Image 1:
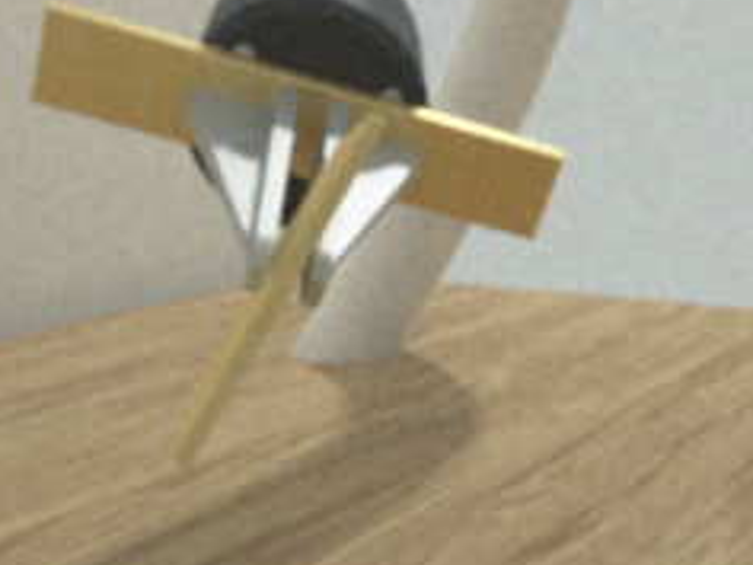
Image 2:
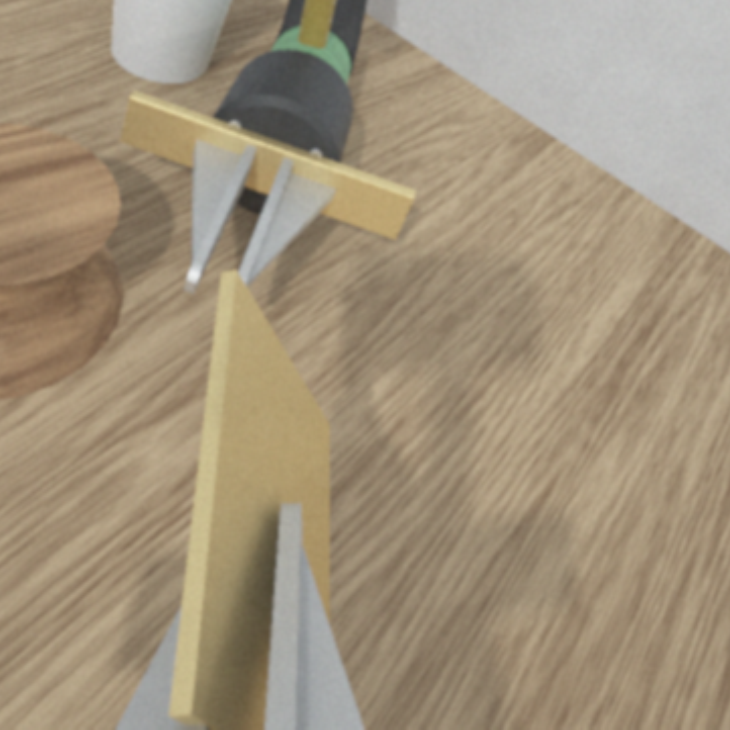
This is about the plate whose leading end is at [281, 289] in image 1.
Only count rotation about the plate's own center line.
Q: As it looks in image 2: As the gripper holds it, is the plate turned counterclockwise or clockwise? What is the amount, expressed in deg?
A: Counterclockwise, 16 degrees
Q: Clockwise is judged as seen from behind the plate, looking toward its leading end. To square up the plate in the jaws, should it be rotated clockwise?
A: Yes
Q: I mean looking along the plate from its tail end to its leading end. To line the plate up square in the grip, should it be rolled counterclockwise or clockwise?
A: Clockwise
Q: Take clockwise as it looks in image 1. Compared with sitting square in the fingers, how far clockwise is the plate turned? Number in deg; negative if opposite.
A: 16
